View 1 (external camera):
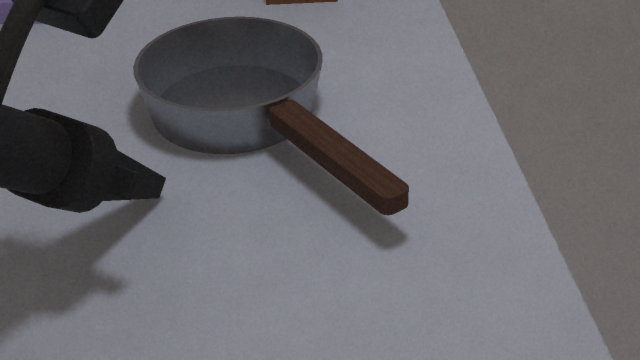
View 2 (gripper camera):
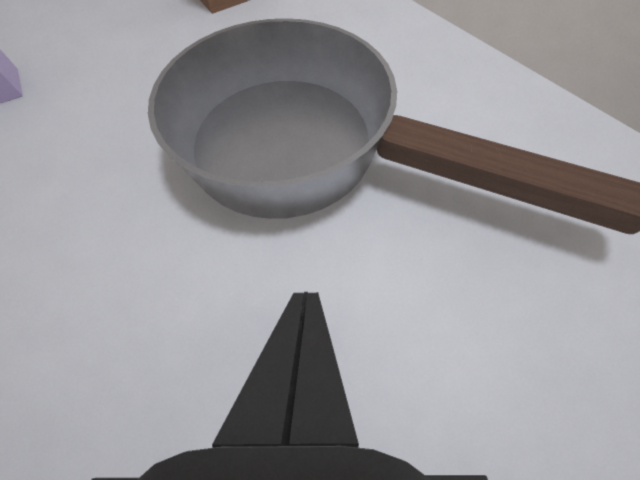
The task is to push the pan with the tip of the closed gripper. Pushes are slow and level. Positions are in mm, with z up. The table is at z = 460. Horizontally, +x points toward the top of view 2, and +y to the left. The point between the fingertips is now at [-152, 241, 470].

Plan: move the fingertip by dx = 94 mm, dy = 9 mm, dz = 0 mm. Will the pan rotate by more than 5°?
No
